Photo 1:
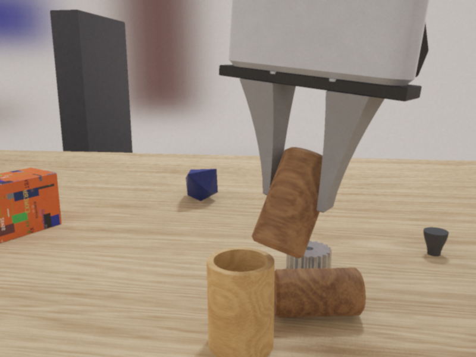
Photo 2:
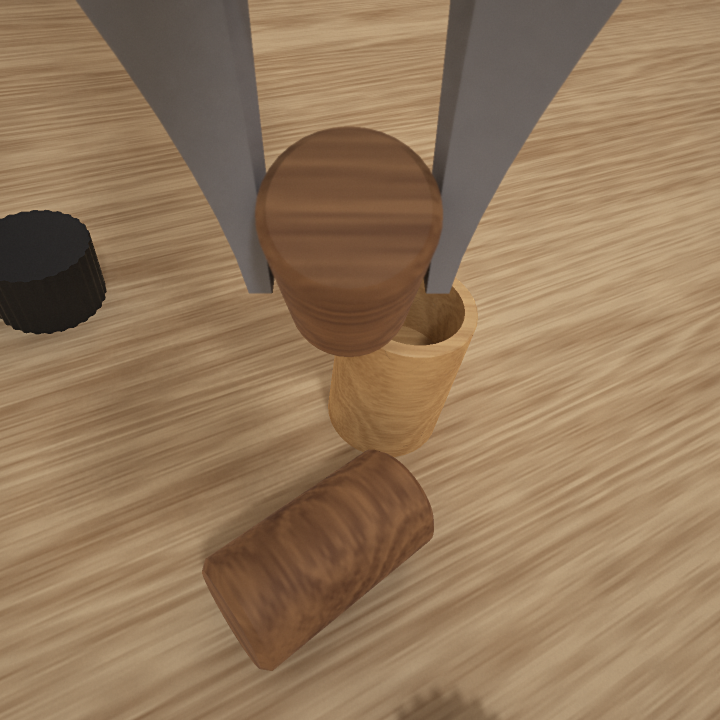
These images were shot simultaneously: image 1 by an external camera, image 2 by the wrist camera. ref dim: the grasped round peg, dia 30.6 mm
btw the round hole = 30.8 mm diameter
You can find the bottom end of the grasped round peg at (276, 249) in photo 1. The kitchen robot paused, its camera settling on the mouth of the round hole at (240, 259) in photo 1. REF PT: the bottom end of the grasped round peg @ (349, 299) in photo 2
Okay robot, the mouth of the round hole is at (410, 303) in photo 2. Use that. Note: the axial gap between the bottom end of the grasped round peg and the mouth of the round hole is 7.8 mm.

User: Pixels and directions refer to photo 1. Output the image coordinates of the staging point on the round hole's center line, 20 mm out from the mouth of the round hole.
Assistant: (240, 226)
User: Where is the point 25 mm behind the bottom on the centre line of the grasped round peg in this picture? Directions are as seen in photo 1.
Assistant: (291, 207)
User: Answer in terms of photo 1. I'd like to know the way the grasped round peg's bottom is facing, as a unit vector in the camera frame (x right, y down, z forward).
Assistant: [-0.37, 0.92, -0.14]
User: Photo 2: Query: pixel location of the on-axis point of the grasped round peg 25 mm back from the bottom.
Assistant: (349, 269)
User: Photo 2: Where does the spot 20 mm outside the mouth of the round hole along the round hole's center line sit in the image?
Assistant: (425, 248)
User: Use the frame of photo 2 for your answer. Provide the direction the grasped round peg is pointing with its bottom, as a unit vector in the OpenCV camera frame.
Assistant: [0.00, 0.16, 0.99]
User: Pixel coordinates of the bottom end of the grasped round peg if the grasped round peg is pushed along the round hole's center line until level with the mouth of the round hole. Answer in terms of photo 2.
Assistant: (346, 320)
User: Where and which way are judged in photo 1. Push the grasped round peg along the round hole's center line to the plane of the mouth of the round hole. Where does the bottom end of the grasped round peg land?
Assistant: (275, 262)
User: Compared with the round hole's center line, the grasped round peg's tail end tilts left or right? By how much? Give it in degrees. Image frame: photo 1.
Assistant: 21° right
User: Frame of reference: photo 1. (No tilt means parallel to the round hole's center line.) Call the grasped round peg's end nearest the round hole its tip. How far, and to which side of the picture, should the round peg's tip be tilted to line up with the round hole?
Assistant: 21° to the right
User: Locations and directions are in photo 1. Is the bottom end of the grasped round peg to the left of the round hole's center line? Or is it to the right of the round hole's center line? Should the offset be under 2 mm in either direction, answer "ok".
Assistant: right
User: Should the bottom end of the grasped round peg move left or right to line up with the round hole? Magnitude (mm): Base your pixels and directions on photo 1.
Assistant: 20 mm left
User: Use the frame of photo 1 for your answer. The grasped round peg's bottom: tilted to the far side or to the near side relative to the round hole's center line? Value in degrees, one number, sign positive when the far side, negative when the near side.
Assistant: -23
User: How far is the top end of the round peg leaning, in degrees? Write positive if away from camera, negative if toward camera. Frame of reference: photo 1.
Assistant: +23°
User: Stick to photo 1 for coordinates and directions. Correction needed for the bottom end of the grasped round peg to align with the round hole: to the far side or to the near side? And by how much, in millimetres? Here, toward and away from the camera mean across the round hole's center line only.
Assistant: 3 mm to the far side
